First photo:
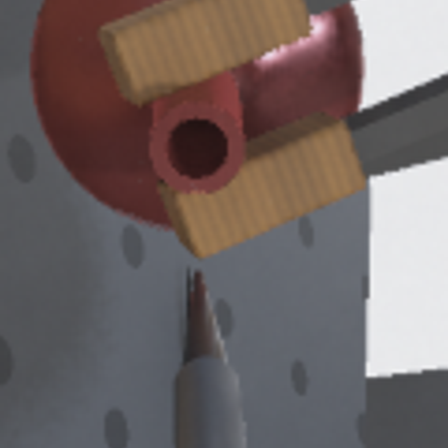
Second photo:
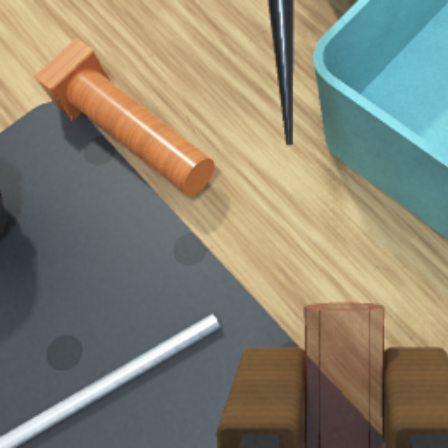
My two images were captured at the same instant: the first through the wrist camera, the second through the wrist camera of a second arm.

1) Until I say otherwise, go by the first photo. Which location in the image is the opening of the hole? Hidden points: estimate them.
[197, 148]

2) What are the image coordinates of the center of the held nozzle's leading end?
[198, 273]

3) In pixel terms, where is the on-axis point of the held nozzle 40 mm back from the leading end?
[209, 428]

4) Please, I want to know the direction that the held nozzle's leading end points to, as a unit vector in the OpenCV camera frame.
[-0.04, -0.38, 0.92]

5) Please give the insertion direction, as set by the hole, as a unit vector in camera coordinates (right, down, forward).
[-0.01, -0.34, 0.94]

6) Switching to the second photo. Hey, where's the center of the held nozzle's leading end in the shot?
[289, 144]

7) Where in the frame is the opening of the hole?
[344, 306]

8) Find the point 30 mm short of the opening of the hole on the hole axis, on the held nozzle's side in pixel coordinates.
[344, 102]

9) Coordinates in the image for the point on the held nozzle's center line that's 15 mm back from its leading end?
[283, 43]

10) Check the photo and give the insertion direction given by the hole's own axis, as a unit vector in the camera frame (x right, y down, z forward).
[0.00, 1.00, 0.06]

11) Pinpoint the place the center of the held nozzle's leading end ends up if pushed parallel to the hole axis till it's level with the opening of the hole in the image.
[290, 304]

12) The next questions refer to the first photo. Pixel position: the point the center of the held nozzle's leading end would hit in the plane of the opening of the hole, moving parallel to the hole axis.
[198, 216]

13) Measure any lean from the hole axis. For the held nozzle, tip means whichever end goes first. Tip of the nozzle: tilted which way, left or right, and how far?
2° to the left

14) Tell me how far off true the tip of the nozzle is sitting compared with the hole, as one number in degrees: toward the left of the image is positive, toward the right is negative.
2°

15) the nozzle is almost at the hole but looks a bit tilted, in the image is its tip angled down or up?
its tip is angled up.

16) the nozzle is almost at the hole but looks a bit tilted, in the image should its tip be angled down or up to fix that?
its tip should be angled down.

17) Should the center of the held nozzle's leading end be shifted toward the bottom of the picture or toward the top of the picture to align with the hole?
Up

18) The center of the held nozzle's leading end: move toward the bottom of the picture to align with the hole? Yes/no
No

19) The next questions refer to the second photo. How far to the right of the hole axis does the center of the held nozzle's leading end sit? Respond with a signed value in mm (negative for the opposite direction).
-8.2

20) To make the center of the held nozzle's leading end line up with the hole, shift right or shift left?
Right
